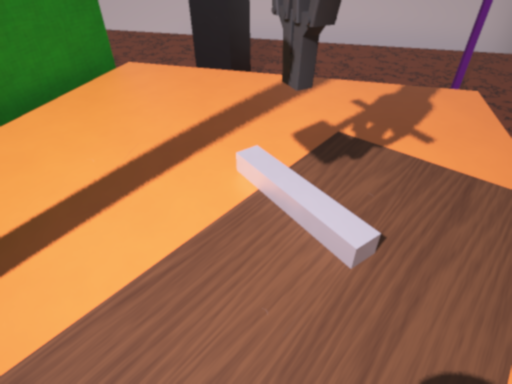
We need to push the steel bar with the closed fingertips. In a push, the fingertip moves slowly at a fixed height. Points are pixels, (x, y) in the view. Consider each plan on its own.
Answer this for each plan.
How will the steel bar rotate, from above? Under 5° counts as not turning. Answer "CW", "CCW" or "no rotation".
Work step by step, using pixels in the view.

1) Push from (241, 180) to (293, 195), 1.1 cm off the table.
Center of mass: (295, 196)
Looking along the push, its line passes 0.1 cm left of the center of mass.
The fingertip meets that side 61° from head-on, so it slides along it, and the force ends up left of the center of mass.
That turns it clockwise.
Answer: CW

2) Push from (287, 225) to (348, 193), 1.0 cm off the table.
Center of mass: (295, 196)
Looking along the push, its line passes 2.6 cm right of the center of mass.
Pushing on the right turns it counterclockwise.
Answer: CCW

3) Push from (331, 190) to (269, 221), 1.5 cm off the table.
Center of mass: (295, 196)
Looking along the push, its line passes 1.7 cm left of the center of mass.
Pushing on the left turns it clockwise.
Answer: CW
